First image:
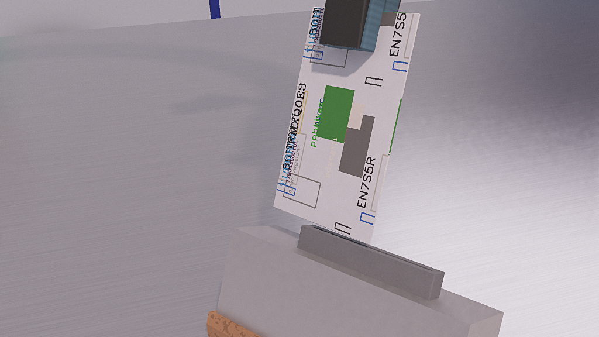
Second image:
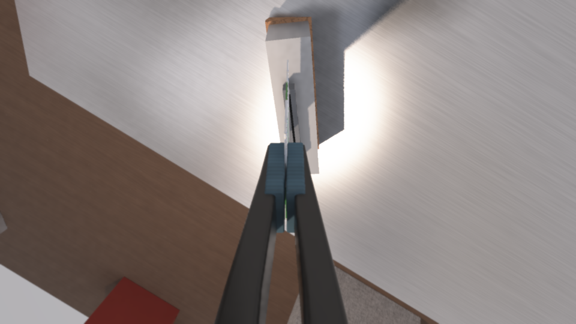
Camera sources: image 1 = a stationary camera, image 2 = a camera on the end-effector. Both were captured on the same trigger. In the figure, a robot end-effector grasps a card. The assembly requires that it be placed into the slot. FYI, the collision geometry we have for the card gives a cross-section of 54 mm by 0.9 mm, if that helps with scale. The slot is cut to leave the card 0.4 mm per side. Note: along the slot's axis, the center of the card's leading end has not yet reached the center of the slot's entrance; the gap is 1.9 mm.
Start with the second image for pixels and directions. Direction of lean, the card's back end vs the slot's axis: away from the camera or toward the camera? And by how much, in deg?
0°

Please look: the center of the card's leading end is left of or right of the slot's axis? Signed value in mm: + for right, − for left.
-4

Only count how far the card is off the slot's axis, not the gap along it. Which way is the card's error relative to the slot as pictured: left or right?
Left

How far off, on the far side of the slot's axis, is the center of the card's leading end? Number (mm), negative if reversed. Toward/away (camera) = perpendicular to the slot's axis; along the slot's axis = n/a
-24

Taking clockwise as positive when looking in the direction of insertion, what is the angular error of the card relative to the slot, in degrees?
6°
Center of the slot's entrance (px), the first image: [368, 247]
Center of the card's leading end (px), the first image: [318, 224]
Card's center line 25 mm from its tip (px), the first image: [330, 163]
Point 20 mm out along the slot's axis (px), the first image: [379, 196]
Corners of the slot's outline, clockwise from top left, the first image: [313, 227], [315, 227], [431, 269], [429, 270]
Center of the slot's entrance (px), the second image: [293, 129]
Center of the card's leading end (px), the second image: [288, 99]
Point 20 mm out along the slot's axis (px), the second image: [293, 145]
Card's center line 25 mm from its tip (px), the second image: [287, 118]
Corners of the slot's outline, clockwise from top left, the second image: [287, 95], [290, 95], [297, 159], [295, 159]
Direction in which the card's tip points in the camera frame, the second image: [0.01, -0.60, 0.80]
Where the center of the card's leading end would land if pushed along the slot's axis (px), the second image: [288, 98]
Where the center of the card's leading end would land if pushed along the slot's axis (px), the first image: [317, 229]
